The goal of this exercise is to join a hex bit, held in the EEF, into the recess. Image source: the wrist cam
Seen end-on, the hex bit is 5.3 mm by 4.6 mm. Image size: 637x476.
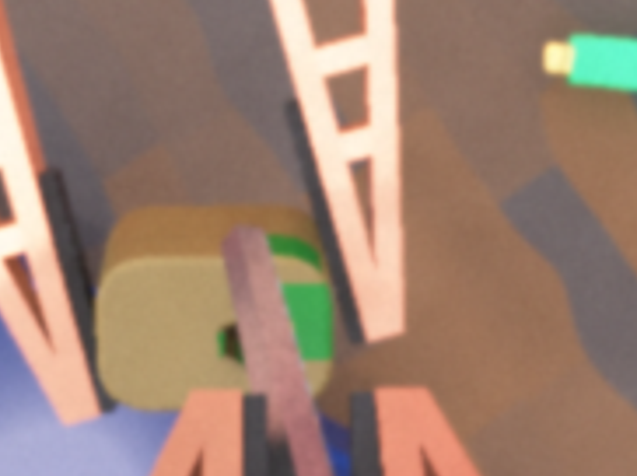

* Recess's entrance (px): (247, 344)
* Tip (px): (245, 246)
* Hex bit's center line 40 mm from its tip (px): (290, 428)
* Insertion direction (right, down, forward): [0.02, -0.19, 0.98]
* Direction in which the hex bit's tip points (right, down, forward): [-0.08, -0.18, 0.98]
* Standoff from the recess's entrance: 7.6 mm
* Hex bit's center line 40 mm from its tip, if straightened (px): (243, 430)
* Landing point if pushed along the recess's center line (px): (245, 219)
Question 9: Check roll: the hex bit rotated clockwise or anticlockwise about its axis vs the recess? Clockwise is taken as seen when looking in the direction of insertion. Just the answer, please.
Anticlockwise
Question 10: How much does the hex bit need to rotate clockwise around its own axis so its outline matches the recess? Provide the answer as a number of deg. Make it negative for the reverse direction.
+19
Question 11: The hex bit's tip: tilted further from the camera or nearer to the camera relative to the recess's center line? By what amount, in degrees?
0°
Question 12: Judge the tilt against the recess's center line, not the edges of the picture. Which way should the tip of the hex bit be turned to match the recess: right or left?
Right
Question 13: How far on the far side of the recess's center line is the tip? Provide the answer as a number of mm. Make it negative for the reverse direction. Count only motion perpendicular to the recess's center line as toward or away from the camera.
-14.0
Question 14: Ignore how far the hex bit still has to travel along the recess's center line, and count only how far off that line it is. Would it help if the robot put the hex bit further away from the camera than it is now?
Yes
